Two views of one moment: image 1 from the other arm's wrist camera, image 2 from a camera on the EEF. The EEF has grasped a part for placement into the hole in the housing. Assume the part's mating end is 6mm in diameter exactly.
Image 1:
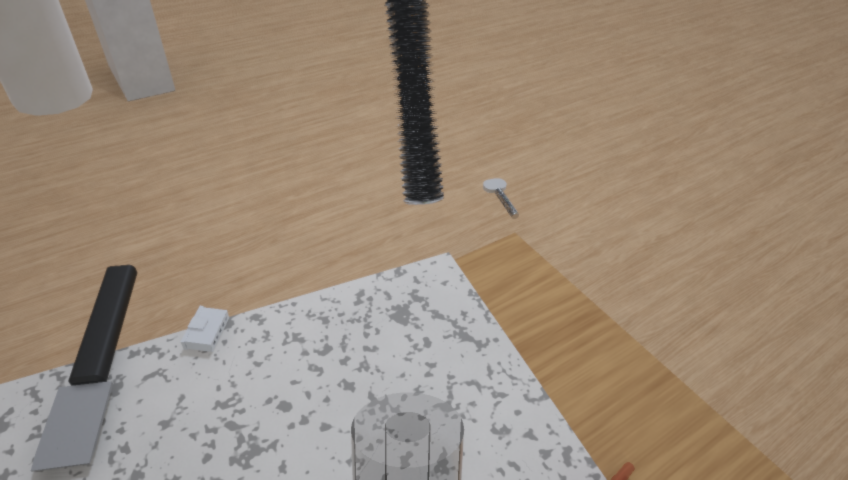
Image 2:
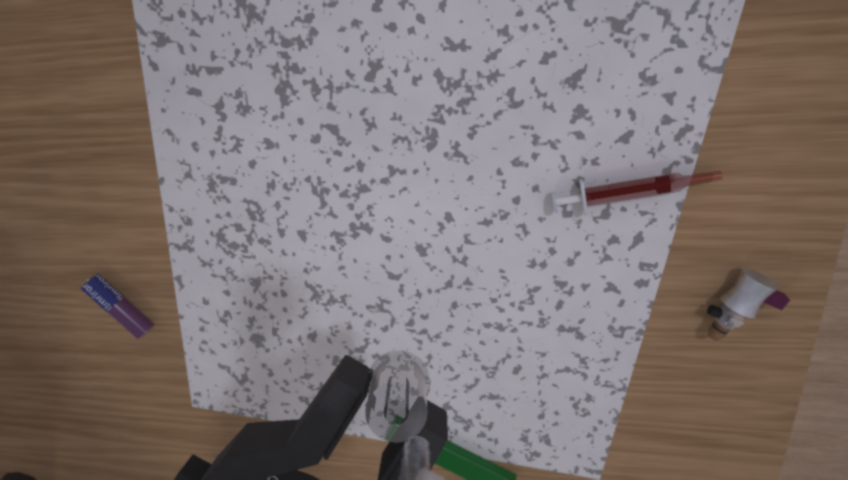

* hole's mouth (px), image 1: [407, 426]
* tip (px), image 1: [423, 200]
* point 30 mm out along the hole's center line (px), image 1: [409, 235]
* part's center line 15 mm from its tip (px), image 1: [414, 90]
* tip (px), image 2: [416, 449]
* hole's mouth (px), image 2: [396, 412]
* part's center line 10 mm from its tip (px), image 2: [415, 467]
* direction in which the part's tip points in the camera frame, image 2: [0.02, 0.05, 1.00]
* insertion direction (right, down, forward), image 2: [-0.02, -0.09, 1.00]
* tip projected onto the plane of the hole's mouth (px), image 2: [416, 392]
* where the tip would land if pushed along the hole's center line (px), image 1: [419, 396]

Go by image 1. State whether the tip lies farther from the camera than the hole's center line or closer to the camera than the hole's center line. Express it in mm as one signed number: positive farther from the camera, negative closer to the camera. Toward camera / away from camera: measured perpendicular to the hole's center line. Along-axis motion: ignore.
+7

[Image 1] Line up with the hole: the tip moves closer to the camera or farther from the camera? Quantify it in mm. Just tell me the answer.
7 mm closer

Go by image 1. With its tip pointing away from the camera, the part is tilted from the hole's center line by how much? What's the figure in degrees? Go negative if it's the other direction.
-6

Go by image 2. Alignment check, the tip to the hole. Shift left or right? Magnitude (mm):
5 mm left

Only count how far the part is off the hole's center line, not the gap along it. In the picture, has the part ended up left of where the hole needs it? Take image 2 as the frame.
No

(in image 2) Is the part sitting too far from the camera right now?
No
